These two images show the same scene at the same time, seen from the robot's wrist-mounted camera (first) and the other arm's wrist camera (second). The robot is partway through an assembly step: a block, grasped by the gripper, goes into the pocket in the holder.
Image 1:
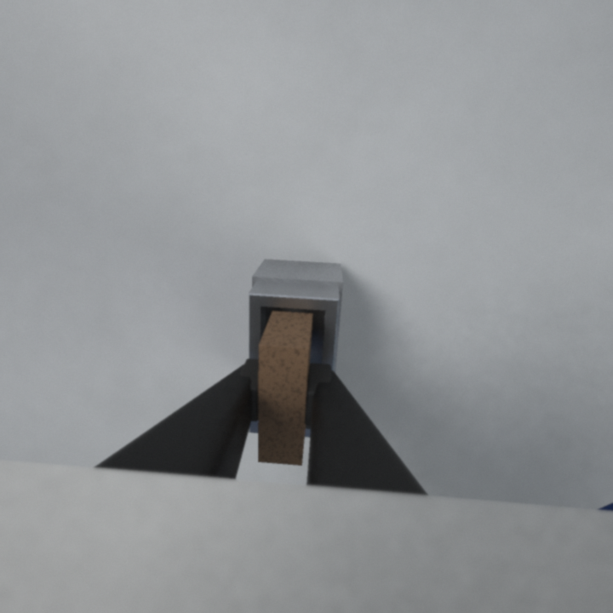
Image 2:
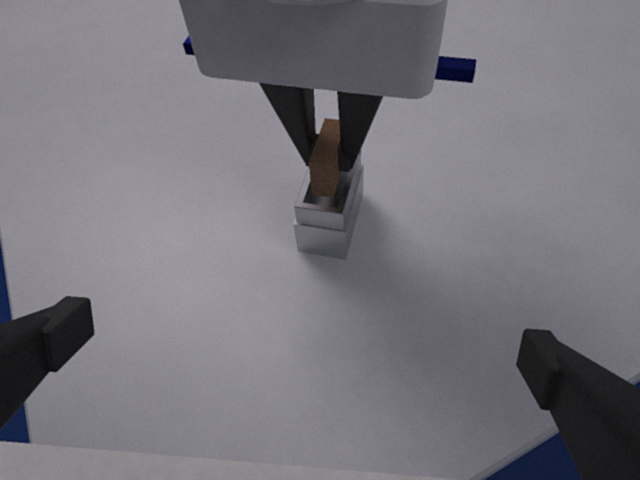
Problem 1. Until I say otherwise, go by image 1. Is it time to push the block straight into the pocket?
Yes. It's lined up and straight, so push it straight in.
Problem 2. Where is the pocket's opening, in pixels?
[290, 371]
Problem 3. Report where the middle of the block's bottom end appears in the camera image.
[290, 364]
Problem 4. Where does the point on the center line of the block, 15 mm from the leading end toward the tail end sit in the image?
[285, 391]
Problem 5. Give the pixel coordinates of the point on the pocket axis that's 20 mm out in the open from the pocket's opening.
[283, 409]
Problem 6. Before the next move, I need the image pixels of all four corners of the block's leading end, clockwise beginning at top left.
[272, 310], [312, 313], [306, 413], [270, 410]
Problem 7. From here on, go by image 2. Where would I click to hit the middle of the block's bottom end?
[329, 173]
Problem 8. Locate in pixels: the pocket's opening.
[329, 176]
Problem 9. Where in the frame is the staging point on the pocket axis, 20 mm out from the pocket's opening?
[327, 149]
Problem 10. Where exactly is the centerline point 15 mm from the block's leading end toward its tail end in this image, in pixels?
[328, 152]
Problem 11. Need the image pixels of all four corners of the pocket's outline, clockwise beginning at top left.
[321, 148], [353, 153], [337, 207], [302, 202]
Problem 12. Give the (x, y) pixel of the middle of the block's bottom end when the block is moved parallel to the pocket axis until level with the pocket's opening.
[329, 173]
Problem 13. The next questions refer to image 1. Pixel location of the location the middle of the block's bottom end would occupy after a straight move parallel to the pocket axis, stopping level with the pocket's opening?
[290, 364]
